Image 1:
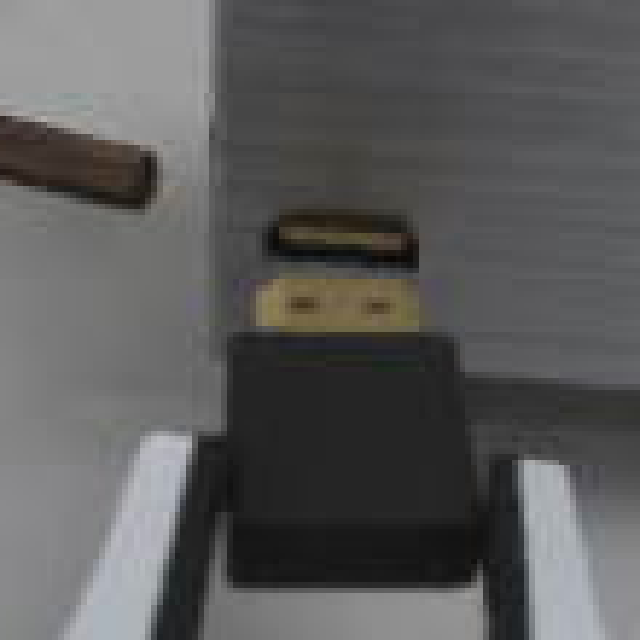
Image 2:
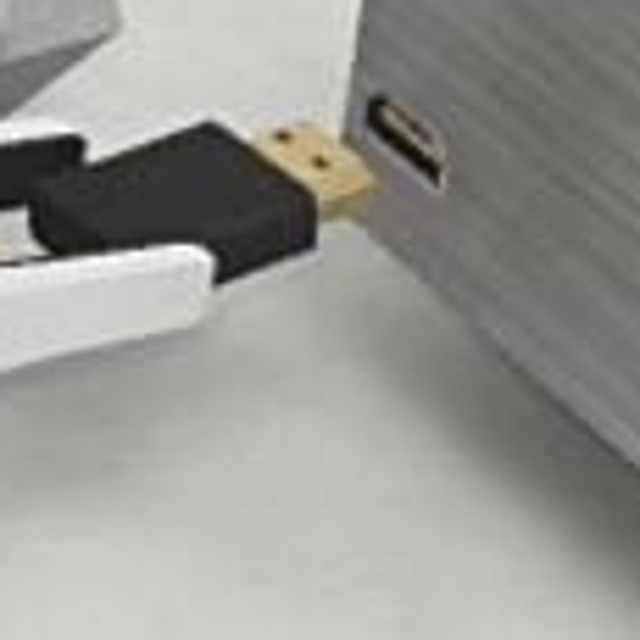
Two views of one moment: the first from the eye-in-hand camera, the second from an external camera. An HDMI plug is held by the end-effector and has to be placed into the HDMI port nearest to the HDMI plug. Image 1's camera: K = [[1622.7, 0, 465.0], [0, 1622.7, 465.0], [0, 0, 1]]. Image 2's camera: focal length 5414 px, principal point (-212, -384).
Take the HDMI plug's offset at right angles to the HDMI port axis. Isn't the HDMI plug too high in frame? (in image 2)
No
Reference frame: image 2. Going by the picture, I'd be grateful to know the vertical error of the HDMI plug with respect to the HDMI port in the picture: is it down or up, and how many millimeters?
Down, 1 mm
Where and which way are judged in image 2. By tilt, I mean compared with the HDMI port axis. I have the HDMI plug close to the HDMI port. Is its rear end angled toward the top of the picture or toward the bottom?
Bottom
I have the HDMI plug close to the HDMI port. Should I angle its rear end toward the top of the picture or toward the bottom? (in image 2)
Top
